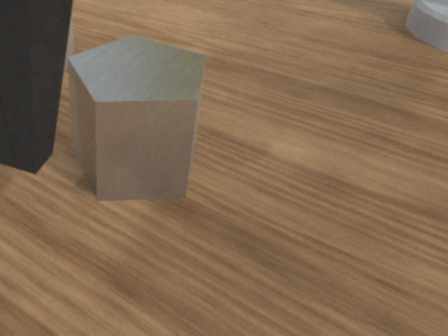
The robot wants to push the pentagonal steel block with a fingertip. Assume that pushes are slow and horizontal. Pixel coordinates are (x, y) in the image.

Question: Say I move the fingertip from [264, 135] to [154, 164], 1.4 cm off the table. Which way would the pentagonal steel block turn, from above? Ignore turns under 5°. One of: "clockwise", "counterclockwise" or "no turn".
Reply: clockwise
